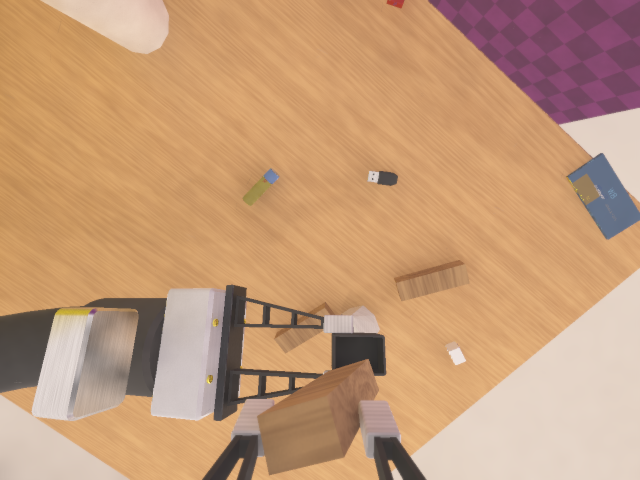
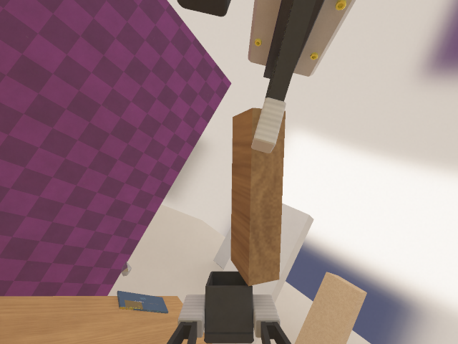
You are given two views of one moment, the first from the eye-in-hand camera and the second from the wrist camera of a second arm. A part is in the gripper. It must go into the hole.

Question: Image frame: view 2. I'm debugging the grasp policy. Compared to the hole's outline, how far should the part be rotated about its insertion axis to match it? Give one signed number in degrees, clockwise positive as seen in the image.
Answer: 19°

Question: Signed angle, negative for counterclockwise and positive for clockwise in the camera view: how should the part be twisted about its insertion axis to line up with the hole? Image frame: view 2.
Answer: 19°

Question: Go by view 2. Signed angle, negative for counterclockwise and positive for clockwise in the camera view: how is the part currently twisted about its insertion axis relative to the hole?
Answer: -19°

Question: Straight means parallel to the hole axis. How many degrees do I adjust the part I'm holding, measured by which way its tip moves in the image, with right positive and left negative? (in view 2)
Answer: 2°

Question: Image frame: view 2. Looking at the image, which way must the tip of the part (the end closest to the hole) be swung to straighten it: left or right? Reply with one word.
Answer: right

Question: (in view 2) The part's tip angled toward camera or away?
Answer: away

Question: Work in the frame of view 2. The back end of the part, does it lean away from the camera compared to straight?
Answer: No

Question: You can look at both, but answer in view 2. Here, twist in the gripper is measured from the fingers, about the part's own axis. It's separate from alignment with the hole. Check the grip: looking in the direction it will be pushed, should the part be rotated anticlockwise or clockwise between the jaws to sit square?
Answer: It should be rotated clockwise between the jaws.

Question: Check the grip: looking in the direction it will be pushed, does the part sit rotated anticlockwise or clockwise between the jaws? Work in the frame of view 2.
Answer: It sits rotated anticlockwise between the jaws.

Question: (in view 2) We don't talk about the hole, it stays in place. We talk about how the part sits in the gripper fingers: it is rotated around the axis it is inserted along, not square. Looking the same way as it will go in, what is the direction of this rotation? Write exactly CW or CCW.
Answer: CCW

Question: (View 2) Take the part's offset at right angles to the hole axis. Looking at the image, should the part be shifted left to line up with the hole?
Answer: Yes

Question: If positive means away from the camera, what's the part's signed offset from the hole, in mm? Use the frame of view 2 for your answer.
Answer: -4.1 mm

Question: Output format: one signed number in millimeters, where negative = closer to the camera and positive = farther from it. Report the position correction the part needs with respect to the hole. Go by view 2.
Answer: 4.1

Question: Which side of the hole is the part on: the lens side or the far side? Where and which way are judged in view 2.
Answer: the lens side
